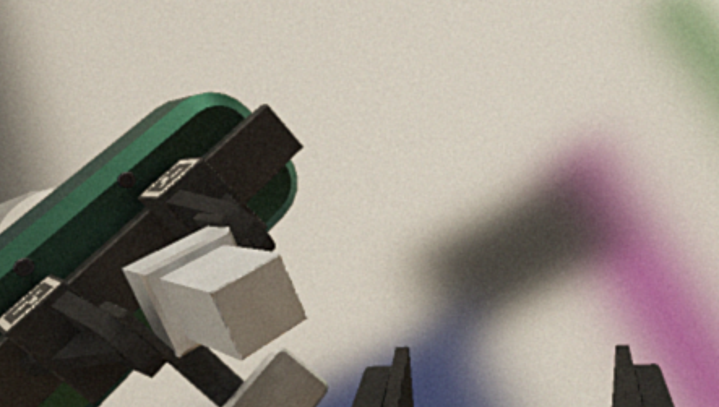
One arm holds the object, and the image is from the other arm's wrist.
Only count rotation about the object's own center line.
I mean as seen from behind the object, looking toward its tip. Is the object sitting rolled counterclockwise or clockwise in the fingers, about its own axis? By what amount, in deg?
19.0° counterclockwise
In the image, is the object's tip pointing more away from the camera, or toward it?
Toward
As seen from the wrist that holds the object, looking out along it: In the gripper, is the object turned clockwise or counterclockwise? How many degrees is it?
19.0° counterclockwise
